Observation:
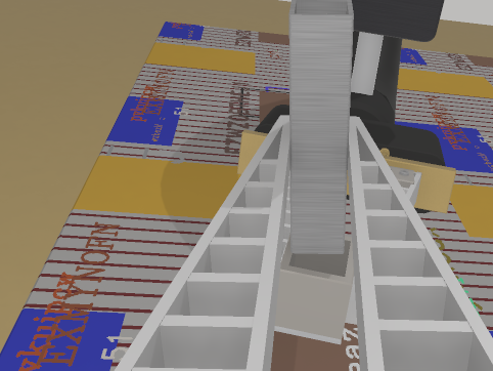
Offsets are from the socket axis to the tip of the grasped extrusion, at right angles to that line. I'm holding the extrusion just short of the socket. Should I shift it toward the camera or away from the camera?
I should shift it toward the camera.
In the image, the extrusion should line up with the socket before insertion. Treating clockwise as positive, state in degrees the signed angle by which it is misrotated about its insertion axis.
-8°
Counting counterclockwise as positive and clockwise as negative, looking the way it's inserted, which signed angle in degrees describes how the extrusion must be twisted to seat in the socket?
-8°
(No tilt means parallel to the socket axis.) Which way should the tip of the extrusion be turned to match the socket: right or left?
Left
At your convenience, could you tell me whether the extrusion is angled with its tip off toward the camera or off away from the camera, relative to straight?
Toward
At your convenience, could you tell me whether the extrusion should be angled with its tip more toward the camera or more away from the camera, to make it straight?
Away
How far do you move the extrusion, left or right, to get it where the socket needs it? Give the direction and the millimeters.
2 mm right
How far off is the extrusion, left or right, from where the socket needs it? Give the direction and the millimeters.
2 mm left
